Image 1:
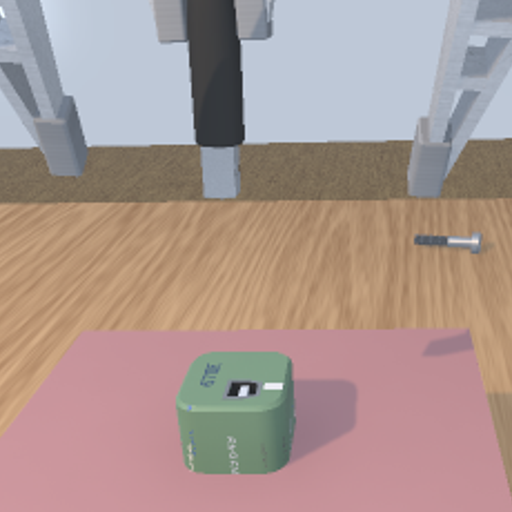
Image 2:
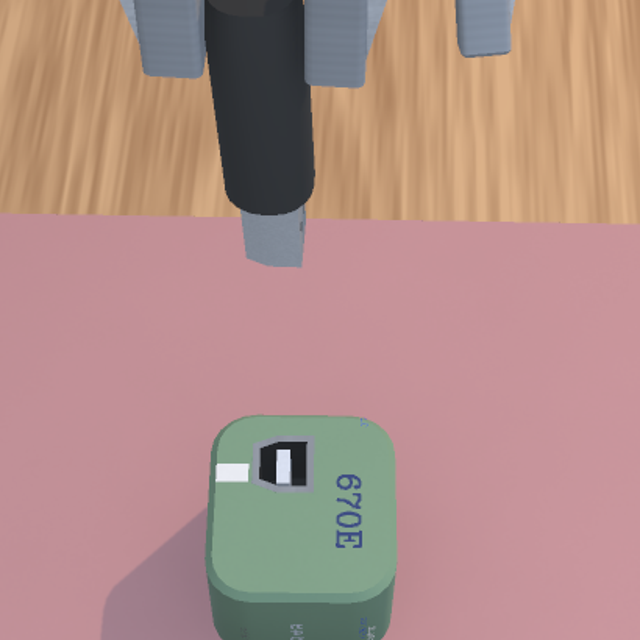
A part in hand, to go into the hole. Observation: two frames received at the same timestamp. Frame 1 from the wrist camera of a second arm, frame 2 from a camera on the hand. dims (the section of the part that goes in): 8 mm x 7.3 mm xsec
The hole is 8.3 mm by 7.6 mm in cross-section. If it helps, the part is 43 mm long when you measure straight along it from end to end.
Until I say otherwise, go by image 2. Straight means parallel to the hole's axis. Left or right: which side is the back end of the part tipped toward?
Left

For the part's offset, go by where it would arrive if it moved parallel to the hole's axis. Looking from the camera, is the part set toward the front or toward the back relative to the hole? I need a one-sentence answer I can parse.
It is set toward the back.

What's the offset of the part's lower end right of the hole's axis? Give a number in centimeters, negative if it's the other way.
0.00

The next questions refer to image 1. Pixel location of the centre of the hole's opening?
(243, 389)

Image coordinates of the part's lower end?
(223, 194)

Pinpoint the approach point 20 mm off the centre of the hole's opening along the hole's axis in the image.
(236, 322)

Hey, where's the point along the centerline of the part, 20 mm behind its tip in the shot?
(218, 106)

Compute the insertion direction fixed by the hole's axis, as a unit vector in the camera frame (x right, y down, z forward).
[0.04, 0.88, 0.48]

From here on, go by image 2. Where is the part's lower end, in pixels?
(276, 243)

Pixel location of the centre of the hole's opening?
(283, 463)

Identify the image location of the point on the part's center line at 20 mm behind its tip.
(266, 137)

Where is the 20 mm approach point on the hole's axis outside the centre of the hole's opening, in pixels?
(280, 396)

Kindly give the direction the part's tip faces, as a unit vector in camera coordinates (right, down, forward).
[0.00, 0.51, 0.86]

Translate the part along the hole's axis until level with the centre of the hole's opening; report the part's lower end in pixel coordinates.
(283, 455)

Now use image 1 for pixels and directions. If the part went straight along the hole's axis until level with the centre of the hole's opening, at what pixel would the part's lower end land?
(242, 392)
